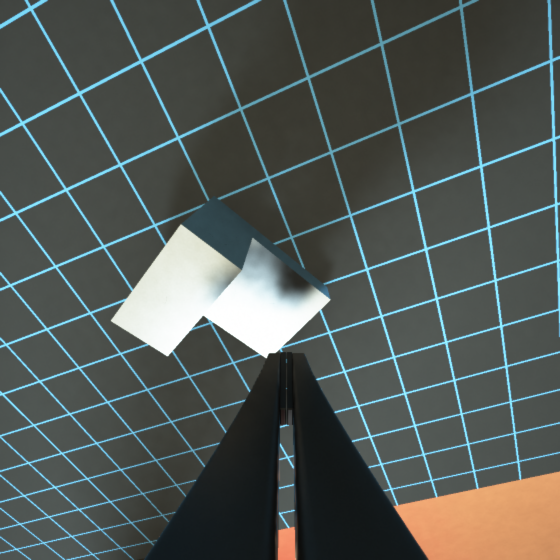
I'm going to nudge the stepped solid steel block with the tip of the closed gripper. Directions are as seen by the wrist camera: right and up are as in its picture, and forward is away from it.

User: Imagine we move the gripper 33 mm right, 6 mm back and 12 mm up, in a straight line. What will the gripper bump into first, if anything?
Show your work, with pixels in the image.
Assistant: Path of the gripper's tip: [286, 359] to [362, 335]
Height above the table: 39 mm to 39 mm
Nothing is in the way.
Answer: Nothing

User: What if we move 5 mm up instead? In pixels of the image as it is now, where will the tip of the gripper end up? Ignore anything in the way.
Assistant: [286, 347]
